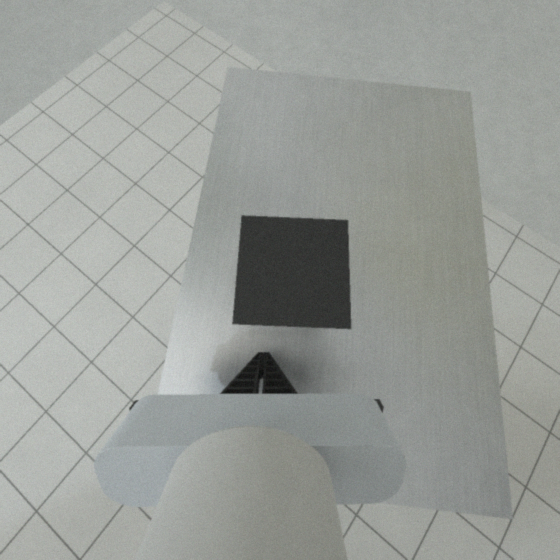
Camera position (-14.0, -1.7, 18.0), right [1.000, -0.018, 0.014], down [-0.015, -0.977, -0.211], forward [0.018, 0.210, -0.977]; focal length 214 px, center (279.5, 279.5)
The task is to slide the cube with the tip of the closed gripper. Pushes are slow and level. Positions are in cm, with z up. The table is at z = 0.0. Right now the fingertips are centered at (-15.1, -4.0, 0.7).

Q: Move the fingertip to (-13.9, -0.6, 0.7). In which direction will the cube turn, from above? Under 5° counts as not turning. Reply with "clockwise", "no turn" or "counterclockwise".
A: no turn
